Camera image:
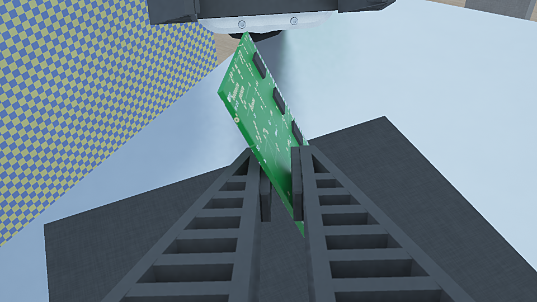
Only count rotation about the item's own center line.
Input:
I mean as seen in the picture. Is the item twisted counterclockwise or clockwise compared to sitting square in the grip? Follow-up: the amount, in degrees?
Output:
26° counterclockwise
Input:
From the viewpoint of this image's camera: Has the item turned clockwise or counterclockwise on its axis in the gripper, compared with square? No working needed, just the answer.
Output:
Counterclockwise
